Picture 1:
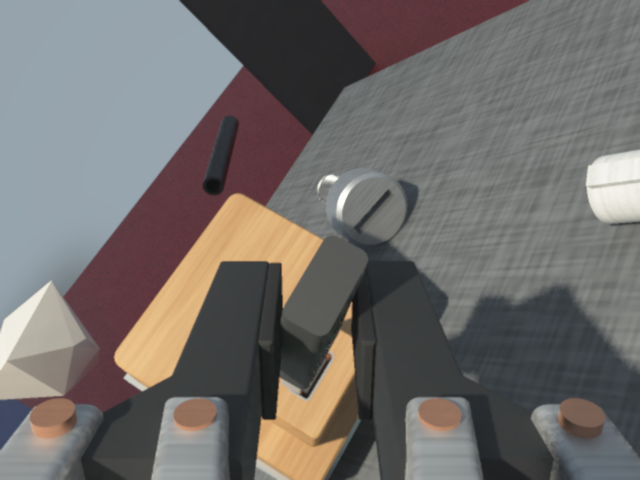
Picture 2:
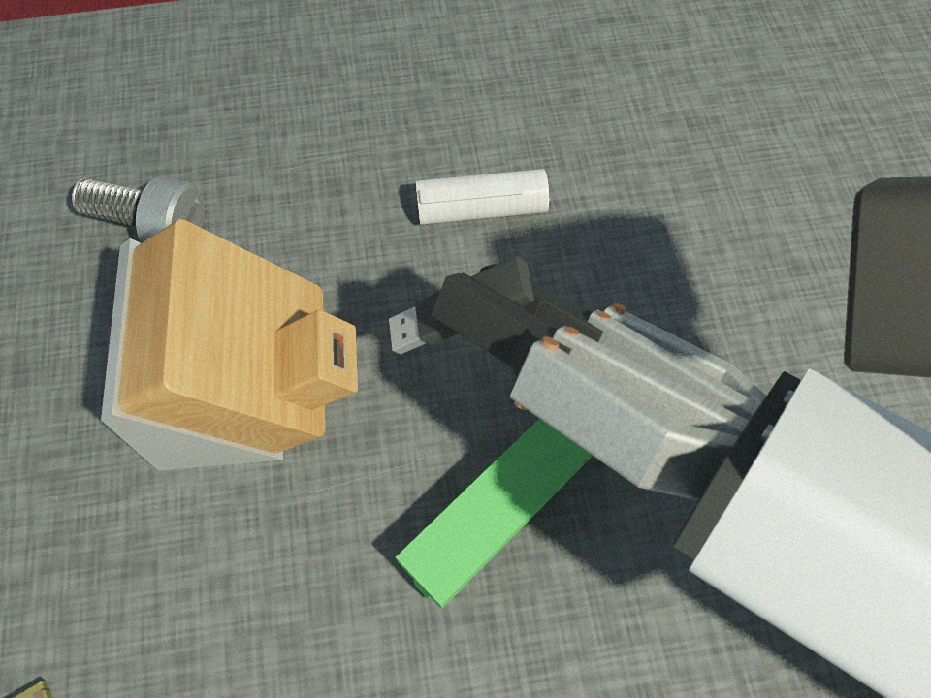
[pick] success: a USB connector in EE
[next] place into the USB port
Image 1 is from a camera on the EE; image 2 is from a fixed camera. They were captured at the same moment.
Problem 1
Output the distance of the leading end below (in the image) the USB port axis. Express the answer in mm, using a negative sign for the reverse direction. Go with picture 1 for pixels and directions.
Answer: 3.5
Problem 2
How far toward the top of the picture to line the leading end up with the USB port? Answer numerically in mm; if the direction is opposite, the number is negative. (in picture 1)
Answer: 3.5
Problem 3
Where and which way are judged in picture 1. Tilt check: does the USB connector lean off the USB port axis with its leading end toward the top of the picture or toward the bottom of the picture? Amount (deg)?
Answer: 0 deg
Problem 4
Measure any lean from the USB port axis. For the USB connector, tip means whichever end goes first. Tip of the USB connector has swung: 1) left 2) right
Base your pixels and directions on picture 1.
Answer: 1
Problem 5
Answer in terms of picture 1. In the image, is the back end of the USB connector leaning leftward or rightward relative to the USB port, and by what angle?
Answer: Rightward, 3°
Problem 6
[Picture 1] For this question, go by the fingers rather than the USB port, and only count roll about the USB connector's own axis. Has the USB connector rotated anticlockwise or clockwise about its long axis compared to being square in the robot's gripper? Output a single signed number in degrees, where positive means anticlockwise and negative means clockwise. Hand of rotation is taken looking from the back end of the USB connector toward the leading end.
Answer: -29
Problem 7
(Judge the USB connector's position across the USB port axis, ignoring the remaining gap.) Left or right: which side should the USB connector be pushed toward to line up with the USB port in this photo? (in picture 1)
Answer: right
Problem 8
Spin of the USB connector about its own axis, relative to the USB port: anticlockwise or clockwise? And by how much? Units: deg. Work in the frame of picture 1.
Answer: 2 deg anticlockwise
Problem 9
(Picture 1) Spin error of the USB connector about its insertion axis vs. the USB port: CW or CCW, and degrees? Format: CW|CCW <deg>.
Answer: CCW 2
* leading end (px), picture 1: (304, 364)
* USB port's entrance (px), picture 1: (311, 372)
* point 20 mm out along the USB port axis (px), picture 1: (313, 353)
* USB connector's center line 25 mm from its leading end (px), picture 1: (312, 332)
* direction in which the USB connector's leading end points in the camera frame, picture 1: [-0.08, 0.40, 0.91]
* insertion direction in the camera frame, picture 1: [-0.03, 0.40, 0.92]
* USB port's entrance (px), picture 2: (338, 350)
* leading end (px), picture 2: (394, 336)
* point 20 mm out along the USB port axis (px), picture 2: (381, 331)
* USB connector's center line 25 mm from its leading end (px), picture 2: (455, 309)
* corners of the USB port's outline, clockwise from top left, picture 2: (332, 331), (343, 336), (344, 369), (333, 364)
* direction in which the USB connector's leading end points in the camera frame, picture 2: [-0.82, 0.34, 0.46]
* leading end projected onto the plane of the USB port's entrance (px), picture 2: (338, 361)
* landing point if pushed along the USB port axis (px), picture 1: (303, 386)
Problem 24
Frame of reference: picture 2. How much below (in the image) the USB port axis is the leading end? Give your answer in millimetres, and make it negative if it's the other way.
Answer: 3.4
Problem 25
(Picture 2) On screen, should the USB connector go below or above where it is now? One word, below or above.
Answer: above
